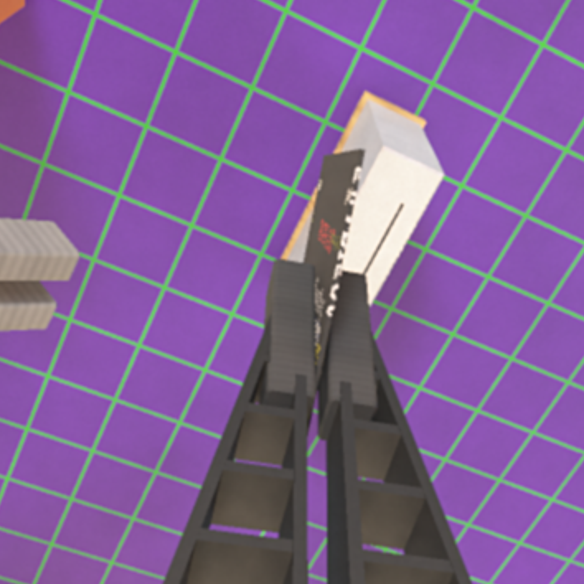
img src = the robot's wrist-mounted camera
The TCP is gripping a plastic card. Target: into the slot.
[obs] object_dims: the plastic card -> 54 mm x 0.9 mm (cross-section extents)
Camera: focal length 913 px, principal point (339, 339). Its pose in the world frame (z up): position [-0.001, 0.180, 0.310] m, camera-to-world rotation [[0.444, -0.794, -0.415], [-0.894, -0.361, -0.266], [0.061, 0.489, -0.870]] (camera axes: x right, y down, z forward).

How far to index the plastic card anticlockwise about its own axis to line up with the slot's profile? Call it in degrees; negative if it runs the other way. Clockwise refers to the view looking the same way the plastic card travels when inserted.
-13.7

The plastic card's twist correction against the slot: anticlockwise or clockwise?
The twist correction is clockwise.

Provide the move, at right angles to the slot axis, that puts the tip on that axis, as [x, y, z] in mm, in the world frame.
[-13.9, -27.1, 0.0]

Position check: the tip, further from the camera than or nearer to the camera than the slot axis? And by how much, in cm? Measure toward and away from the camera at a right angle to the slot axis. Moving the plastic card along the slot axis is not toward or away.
2.65 cm nearer

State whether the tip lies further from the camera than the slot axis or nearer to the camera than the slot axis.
Nearer

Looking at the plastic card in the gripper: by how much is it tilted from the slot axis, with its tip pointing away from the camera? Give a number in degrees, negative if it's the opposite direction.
18.2

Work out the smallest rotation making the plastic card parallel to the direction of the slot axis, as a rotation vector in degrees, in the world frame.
[7, -17, 0]

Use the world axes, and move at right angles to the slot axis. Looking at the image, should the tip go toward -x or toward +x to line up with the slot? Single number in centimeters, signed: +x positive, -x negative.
-1.39

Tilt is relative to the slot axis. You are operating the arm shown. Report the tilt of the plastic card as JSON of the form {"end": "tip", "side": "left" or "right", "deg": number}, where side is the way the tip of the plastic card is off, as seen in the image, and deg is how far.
{"end": "tip", "side": "left", "deg": 3.8}

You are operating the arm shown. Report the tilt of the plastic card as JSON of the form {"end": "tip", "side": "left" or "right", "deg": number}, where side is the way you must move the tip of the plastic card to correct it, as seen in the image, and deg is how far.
{"end": "tip", "side": "right", "deg": 3.8}

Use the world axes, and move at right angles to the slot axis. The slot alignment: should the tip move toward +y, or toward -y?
-y
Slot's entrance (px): (361, 278)
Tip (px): (304, 260)
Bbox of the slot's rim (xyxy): [322, 205, 403, 346]
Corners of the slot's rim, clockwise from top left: (399, 205), (403, 207), (326, 346), (322, 345)
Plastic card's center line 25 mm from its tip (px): (310, 271)
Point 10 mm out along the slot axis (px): (364, 293)
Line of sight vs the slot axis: 26.0°
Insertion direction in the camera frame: [-0.06, -0.49, 0.87]
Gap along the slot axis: 3.93 cm
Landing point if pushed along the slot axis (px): (301, 205)
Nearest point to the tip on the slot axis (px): (373, 341)
